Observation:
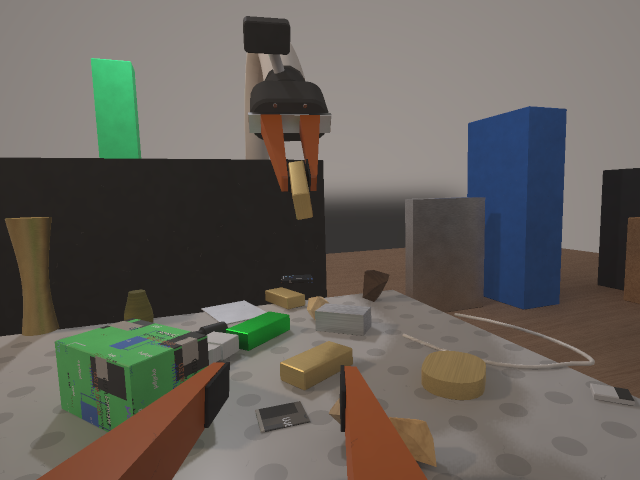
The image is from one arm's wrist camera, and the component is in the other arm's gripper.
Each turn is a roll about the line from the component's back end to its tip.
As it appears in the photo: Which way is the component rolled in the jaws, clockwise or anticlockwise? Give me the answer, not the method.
anticlockwise
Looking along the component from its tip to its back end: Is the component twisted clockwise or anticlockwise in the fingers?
anticlockwise
